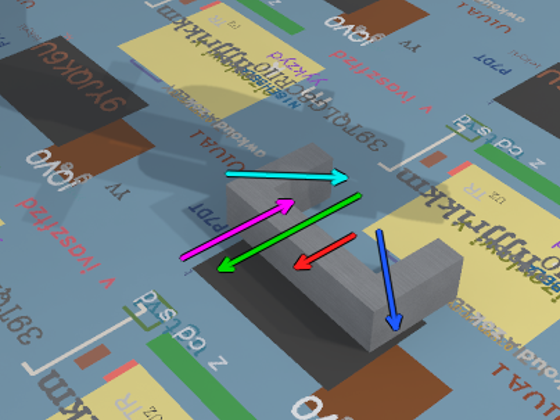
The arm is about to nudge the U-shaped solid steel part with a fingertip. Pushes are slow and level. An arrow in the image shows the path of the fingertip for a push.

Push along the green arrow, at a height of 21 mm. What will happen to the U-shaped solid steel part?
It slides, and turns counterclockwise by about 40° (seen from above).
